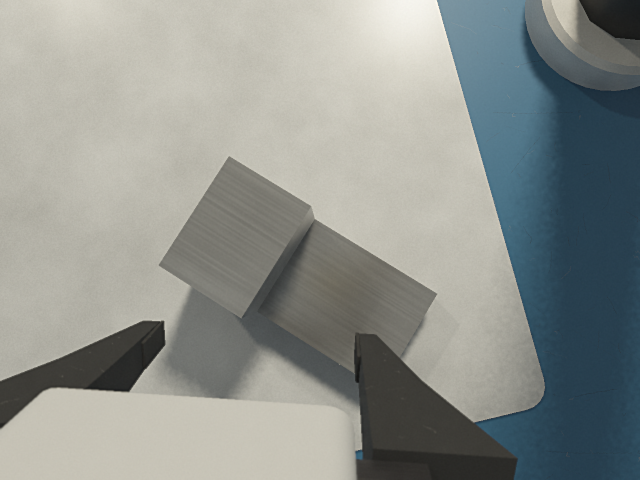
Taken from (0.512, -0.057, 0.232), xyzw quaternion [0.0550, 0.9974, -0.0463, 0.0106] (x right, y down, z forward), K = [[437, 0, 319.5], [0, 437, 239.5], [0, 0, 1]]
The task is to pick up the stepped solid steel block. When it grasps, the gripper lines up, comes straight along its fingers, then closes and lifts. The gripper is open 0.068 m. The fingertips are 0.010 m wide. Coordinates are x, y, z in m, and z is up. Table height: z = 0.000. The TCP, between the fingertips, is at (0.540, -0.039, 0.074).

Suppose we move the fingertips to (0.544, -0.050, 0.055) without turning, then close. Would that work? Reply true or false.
false
